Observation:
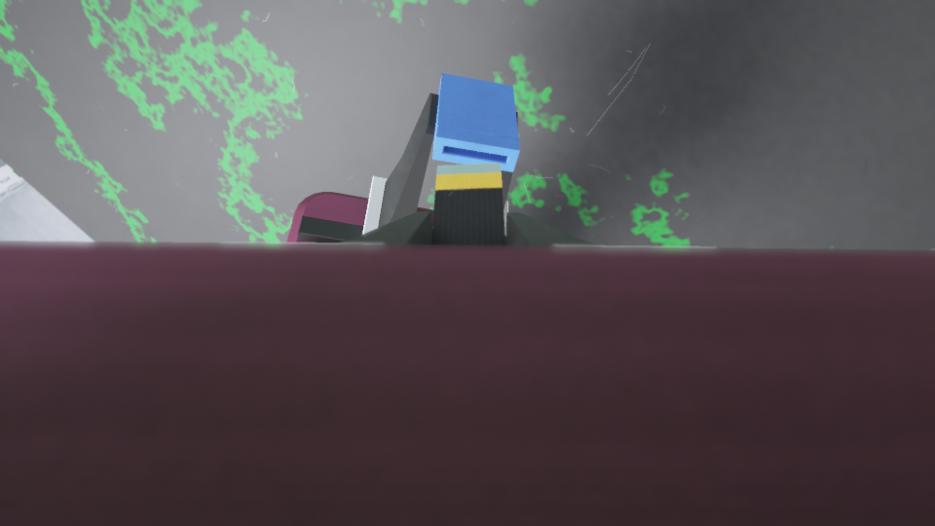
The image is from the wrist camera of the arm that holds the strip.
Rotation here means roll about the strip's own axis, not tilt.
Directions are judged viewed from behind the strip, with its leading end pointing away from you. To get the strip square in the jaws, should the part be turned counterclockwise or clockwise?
Clockwise
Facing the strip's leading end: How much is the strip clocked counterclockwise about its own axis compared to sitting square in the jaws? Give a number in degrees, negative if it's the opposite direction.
-3
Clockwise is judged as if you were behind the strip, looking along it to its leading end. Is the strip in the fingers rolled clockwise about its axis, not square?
No
